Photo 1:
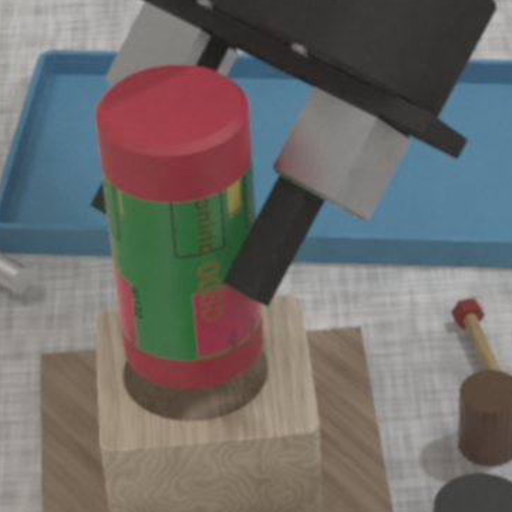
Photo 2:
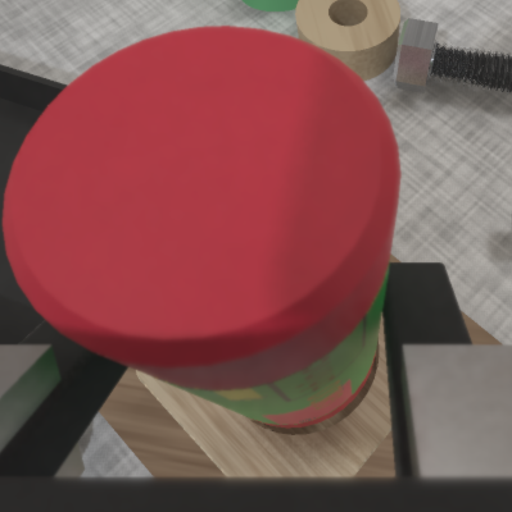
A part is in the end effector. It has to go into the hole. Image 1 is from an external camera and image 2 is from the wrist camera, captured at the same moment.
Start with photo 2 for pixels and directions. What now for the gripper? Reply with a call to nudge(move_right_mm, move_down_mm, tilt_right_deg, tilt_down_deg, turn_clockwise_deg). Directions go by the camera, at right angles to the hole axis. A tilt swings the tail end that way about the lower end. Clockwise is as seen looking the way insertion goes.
nudge(0.0, -0.2, 0, 0, 0)
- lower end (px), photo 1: (193, 346)
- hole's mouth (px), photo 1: (195, 371)
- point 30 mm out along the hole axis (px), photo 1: (188, 290)
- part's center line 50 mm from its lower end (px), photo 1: (180, 205)
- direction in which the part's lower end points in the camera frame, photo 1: [0.03, 0.71, 0.71]
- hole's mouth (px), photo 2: (299, 349)
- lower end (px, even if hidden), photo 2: (295, 342)
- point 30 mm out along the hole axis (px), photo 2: (284, 319)
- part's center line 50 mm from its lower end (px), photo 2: (259, 272)
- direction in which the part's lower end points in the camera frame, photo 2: [0.00, 0.43, 0.90]
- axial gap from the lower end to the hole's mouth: 9.2 mm
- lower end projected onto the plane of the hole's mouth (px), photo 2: (299, 350)
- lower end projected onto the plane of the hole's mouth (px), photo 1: (196, 370)
